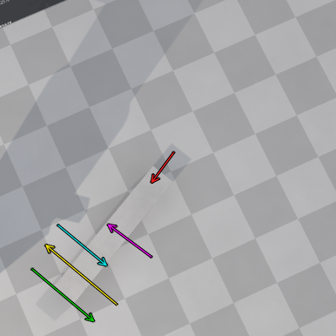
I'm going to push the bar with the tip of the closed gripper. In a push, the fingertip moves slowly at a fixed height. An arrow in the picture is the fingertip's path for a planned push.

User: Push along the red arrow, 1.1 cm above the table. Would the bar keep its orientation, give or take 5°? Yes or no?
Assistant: Yes
